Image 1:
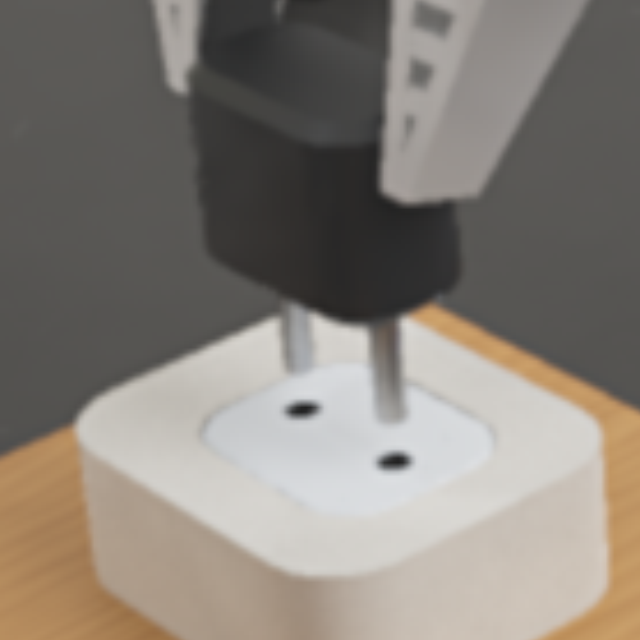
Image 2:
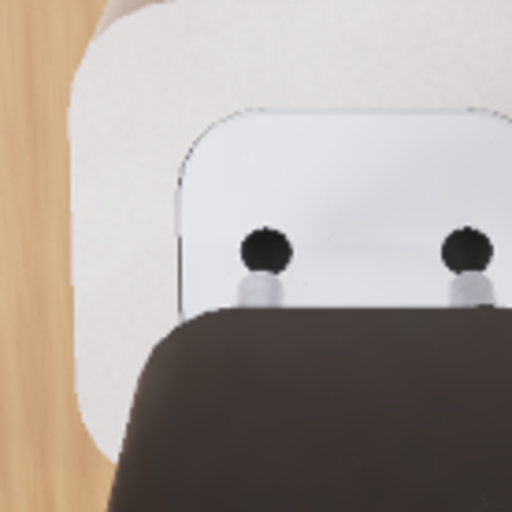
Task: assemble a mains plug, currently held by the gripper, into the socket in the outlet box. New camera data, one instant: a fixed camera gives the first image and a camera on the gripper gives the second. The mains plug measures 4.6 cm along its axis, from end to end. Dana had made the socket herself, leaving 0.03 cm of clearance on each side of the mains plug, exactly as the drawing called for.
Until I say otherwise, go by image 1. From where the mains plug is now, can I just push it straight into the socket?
Yes. It's lined up and straight, so guide it straight in.

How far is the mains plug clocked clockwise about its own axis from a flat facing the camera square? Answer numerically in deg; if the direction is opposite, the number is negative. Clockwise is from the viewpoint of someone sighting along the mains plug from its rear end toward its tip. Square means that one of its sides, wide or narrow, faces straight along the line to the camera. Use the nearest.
-35
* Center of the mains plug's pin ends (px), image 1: [345, 394]
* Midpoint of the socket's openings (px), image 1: [347, 435]
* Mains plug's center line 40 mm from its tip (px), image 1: [318, 111]
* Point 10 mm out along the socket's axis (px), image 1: [341, 368]
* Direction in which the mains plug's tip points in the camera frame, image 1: [0.01, 0.90, 0.44]
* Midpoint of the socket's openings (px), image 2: [366, 252]
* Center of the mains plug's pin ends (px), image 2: [365, 290]
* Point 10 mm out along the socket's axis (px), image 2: [366, 313]
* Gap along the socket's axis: 6.1 mm
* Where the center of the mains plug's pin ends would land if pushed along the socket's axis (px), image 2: [365, 253]
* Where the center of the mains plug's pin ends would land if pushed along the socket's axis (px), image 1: [349, 435]
